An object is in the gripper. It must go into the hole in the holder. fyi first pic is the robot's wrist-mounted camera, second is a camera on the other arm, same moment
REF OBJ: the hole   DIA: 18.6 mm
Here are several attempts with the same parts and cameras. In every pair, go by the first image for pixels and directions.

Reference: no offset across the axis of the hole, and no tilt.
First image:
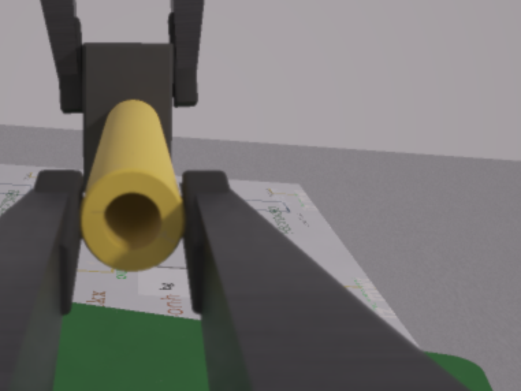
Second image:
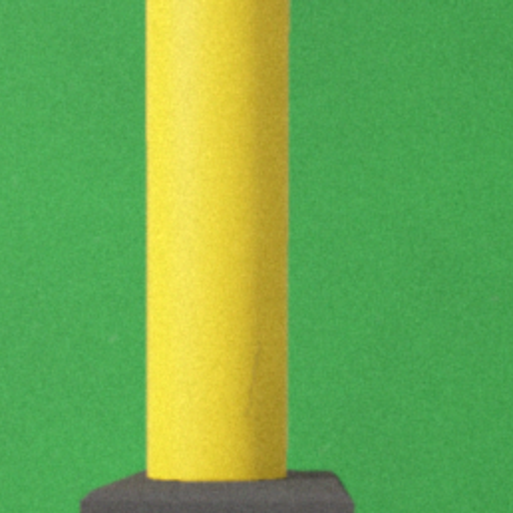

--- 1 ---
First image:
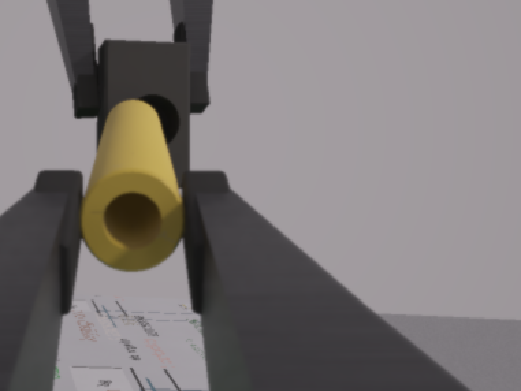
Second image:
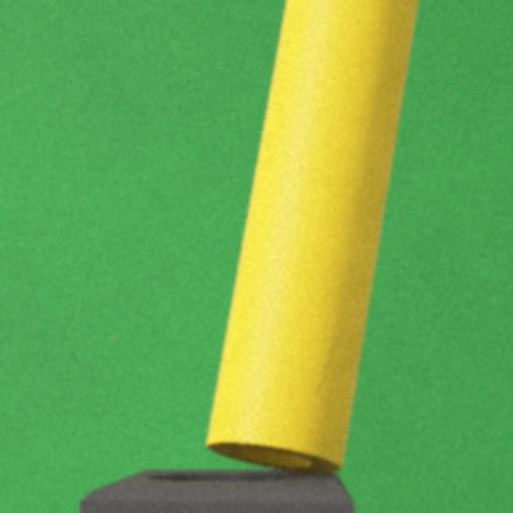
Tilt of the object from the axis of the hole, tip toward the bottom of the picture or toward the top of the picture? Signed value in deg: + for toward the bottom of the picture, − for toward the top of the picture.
-11.7
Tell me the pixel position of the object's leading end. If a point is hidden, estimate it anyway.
(132, 127)
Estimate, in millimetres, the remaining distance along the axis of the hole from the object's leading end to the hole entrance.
2.5 mm

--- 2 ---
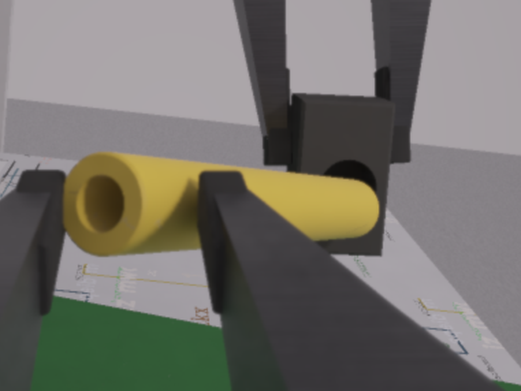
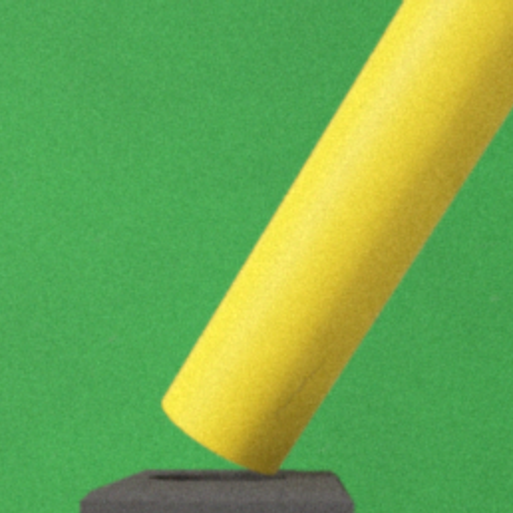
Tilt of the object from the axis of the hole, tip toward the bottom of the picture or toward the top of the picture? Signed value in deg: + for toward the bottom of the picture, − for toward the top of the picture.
+12.4
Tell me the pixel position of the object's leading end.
(350, 208)
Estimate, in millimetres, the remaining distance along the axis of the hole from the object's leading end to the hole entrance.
5.4 mm
